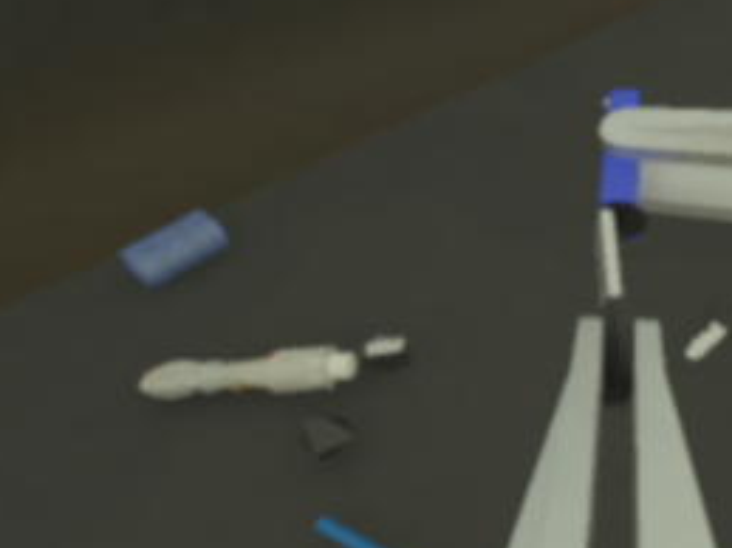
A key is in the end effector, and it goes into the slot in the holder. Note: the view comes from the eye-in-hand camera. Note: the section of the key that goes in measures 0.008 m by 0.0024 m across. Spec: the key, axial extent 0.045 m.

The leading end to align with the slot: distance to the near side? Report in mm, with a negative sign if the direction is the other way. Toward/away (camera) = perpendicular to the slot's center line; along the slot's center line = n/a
-6.1

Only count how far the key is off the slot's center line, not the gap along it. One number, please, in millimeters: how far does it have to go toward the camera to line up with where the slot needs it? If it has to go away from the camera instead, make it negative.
-6.1 mm

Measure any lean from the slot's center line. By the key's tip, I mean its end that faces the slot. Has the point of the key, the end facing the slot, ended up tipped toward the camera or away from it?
Toward the camera

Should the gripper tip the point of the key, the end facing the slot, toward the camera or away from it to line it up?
Away from it

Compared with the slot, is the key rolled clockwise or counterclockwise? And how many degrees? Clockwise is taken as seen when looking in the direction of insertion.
Unclear from this view: probably between 23 degrees clockwise and 7 degrees counterclockwise. I'd look again from closer, or from another side.

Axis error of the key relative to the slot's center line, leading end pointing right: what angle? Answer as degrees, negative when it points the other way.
-8

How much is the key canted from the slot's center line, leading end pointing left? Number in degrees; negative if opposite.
8

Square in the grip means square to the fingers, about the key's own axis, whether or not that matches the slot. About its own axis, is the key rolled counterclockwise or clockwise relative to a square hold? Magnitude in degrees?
Unclear from this view: somewhere between 18 degrees clockwise and 12 degrees counterclockwise. I'd look again from closer, or from another side.

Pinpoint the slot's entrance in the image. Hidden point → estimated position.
x=619, y=221

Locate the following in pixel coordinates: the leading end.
x=601, y=212

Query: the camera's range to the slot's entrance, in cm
14.9 cm

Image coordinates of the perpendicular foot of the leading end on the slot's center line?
x=619, y=230

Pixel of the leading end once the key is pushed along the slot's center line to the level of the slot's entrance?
x=602, y=202
